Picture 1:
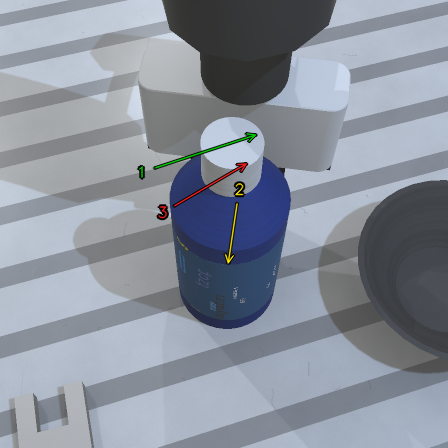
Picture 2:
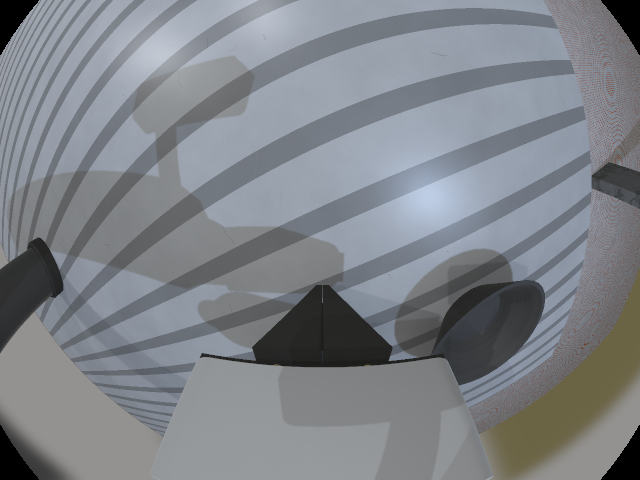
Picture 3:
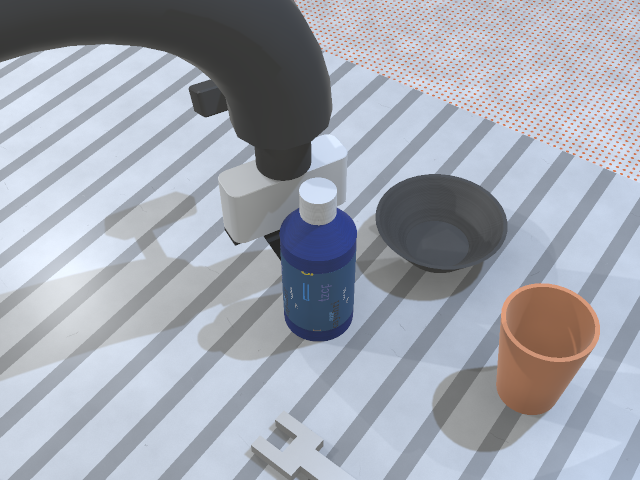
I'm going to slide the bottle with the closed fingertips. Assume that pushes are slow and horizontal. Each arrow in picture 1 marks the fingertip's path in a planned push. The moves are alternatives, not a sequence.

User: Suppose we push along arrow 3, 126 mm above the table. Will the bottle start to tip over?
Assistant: Yes.

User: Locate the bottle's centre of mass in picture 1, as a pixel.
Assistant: [228, 237]

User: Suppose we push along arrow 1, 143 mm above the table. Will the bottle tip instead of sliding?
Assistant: Yes
